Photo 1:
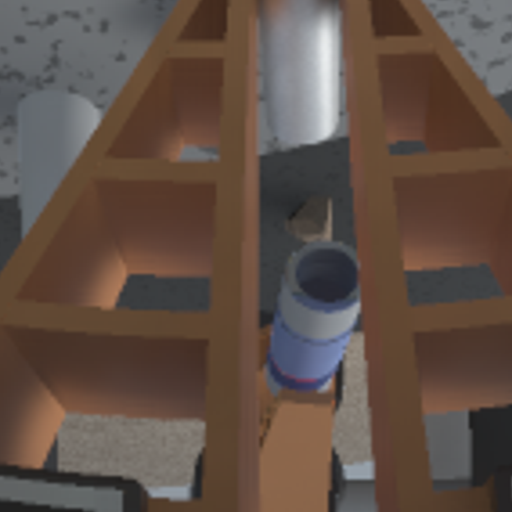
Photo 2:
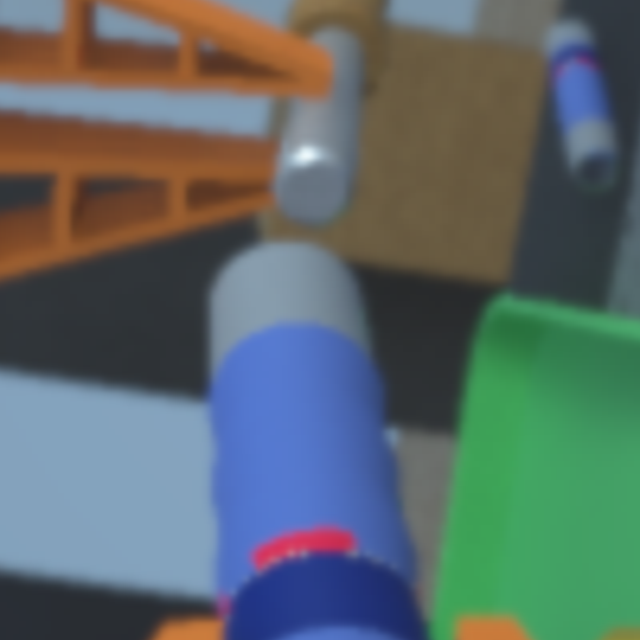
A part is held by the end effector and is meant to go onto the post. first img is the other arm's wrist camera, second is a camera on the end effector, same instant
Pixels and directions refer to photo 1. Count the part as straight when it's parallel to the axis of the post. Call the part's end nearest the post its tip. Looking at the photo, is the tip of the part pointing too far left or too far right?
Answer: It's pointing too far right.
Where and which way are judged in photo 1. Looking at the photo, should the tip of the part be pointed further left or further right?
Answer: It should be pointed further left.
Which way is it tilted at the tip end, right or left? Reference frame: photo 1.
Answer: right
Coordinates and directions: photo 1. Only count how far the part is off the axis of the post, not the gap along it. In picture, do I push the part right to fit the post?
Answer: No
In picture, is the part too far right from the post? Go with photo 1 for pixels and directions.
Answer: Yes
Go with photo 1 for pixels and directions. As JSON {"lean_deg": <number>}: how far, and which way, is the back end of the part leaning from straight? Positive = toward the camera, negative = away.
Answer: {"lean_deg": -7}
